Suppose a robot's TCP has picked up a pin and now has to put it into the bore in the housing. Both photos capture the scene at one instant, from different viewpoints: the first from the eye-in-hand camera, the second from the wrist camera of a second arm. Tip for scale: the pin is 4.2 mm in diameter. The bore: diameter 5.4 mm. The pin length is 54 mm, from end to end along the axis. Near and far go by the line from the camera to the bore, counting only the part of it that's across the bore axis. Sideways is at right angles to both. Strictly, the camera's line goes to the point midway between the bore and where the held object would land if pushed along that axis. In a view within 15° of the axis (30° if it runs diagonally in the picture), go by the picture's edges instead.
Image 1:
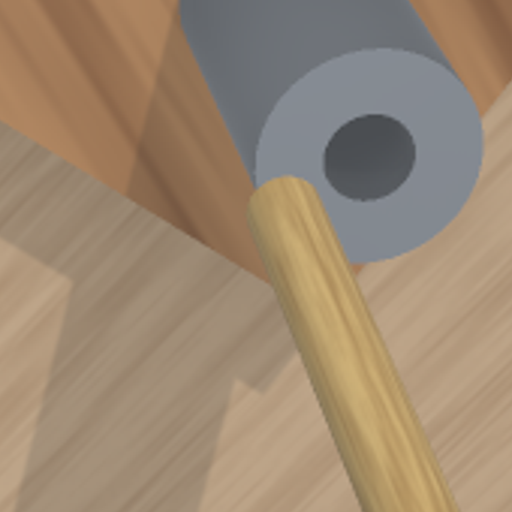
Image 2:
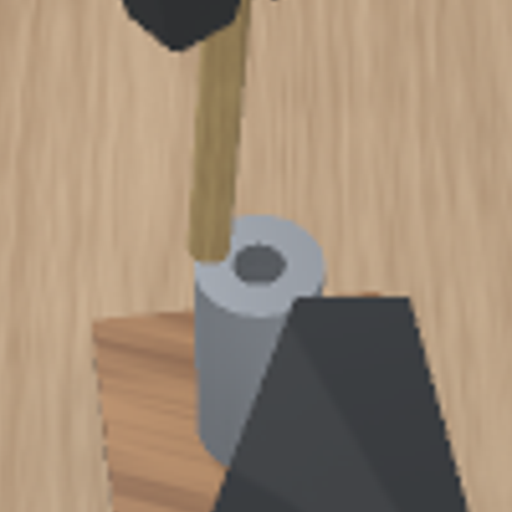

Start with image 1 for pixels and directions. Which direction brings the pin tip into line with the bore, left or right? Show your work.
Tip at (283, 210), bore at (369, 158)
Gap along the axis ≈ 7.7 mm
Pushed straight in, it lands at (258, 158)
Its miss has a component of 98.5 px left
Scale that way ≈ 17.73 px/mm
Offset = 98.5 / 17.73 = 5.6 mm
Final answer: right

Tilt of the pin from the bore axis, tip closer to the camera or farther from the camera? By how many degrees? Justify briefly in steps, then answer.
If it were straight, the pin would be seen about 26° from end-on
It's seen about 30° from end-on
Its rear end leans 30 - 26 = 4° farther from the camera, so its tip points closer to the camera
Final answer: 4° closer

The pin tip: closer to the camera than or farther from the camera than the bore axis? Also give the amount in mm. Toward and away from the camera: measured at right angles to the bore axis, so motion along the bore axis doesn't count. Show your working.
Image 1: tip at (283, 210), bore at (369, 158)
Image 2: tip at (208, 247), bore at (259, 264)
Let g be the gap along the axis, d the offset away from image 1's camera, and s the offset to the right in image 1
s ≈ -5.6 mm
In image 1 it looks 0.2 mm out along the axis: 0.43 g + 0.9 d + 0.03 s = 0.2
In image 2 it looks 1.6 mm out along the axis: 0.63 g - 0.25 d + 0.73 s = 1.6
Solving: g = 7.7 mm, d = -3.3 mm
Final answer: 3.3 mm closer
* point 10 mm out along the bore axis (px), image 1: (407, 226)
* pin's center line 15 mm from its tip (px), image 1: (339, 342)
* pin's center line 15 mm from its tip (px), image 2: (216, 148)
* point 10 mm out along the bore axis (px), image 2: (260, 200)
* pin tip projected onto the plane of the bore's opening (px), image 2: (209, 296)
